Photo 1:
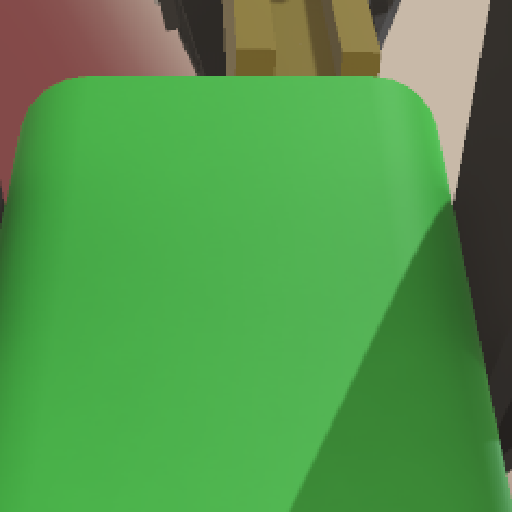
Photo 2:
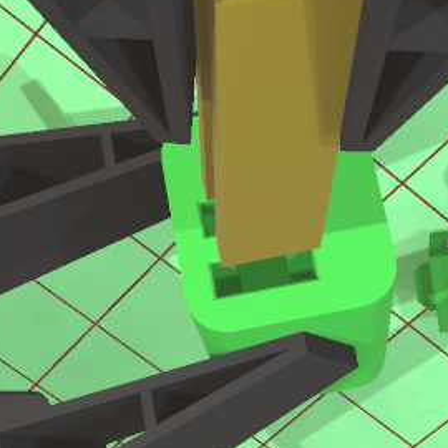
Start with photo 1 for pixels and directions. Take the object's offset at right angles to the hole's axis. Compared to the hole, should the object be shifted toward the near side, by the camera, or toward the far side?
Toward the near side, 1.4 mm.

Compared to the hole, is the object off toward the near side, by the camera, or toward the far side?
Toward the far side, 1.4 mm.

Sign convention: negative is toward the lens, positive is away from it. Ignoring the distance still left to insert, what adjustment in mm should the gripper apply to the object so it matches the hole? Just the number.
-1.4

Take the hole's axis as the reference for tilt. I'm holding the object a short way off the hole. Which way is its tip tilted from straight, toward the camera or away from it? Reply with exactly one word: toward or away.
toward

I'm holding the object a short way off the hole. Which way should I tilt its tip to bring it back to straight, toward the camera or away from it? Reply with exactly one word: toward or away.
away

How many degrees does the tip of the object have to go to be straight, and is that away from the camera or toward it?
5°, away from the camera

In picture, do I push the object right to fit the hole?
No

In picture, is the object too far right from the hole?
Yes

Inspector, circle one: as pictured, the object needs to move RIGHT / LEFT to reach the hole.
Left
